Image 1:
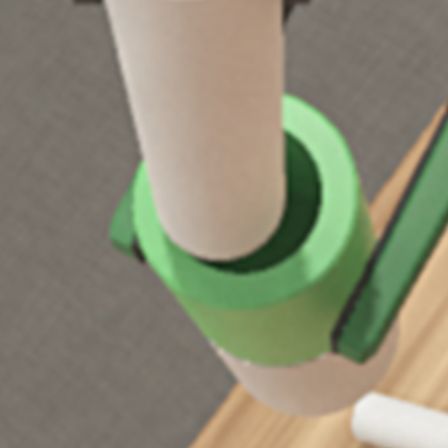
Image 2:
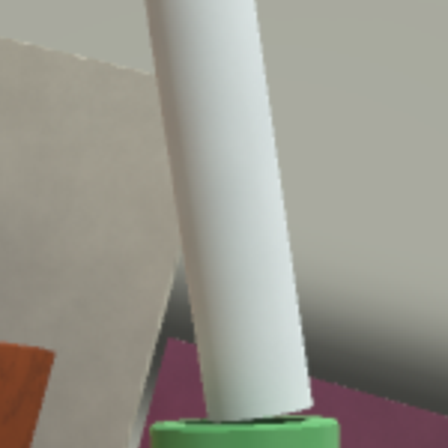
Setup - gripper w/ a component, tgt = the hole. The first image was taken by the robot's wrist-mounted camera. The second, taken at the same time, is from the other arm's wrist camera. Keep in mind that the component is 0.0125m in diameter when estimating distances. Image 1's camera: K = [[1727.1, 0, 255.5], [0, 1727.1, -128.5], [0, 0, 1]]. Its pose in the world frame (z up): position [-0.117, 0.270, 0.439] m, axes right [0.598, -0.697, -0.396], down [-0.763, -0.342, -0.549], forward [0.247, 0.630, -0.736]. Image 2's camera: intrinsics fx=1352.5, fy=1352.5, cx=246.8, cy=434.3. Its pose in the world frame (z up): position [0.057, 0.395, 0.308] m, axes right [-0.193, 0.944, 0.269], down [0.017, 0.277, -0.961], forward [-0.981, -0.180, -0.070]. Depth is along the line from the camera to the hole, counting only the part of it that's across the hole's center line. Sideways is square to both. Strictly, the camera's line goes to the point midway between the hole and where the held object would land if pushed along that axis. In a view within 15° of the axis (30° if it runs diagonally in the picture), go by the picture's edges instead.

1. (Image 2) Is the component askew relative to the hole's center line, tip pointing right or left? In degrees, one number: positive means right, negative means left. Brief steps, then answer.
Tip at [260, 412]
30 mm back along its center line: [222, 158]
If it were straight, that would be at [253, 157]
The difference has a component of 30.7 px left
At about 8.54 px/mm, that's 30.7 / 8.54 = 3.6 mm
Its rear end leans asin(3.6 / 30) = 7° that way, so its tip points right
Answer: 7
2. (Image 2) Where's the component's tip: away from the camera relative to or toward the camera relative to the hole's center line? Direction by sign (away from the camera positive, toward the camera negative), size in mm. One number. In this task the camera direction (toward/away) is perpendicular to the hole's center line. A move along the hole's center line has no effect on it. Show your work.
Image 2: tip at [260, 412], hole at [243, 421]
Image 1: tip at [219, 195], hole at [244, 195]
Let g be the gap along the axis, d the offset away from image 2's camera, and s the offset to the right in image 2
s ≈ 1.9 mm
In image 2 it looks 1.0 mm out along the axis: 1.0 g + 0.05 d = 1.0
In image 1 it looks -2.1 mm across the axis (right is positive): -0.8 d - 0.6 s = -2.1
Solving: g = 0.9 mm, d = 1.2 mm
Answer: 1.2
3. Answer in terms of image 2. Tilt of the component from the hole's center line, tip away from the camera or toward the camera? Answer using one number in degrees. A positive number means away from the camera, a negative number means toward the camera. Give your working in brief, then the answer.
If it were straight, the component would be seen about 87° from end-on
It's seen about 84° from end-on
Its rear end leans 87 - 84 = 3° toward the camera, so its tip points away from the camera
Answer: 3
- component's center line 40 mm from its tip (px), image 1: [200, 42]
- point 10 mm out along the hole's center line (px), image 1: [227, 163]
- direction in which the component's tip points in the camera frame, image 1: [0.02, 0.46, 0.89]
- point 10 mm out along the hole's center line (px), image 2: [241, 336]
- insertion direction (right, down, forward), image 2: [0.03, 1.00, 0.06]
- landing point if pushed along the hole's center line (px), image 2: [260, 420]
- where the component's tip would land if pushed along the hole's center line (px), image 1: [221, 198]
